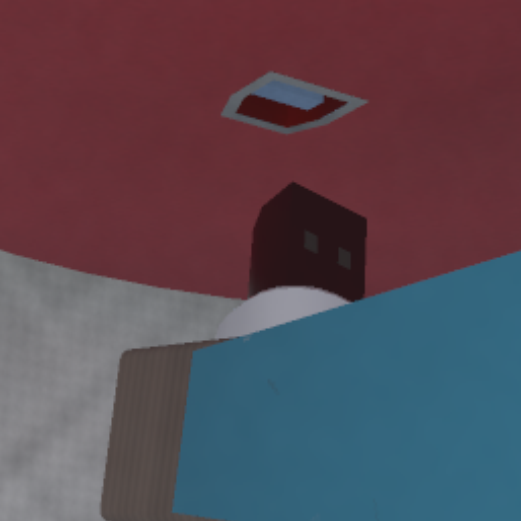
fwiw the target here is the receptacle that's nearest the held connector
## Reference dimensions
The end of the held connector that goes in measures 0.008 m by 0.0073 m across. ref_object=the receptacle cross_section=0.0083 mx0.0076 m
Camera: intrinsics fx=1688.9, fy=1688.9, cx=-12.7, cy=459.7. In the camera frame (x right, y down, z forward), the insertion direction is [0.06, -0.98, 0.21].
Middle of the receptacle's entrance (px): (286, 105)
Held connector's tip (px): (304, 218)
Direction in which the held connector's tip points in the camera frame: [0.14, -0.86, 0.50]
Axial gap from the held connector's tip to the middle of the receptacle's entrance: 11 mm
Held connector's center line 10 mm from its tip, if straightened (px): (301, 327)
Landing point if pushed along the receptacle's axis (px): (306, 101)
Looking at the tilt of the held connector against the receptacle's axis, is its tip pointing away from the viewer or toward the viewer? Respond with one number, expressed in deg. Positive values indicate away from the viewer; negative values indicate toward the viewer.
18
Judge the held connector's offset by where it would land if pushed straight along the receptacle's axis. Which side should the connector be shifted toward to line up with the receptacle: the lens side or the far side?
the far side
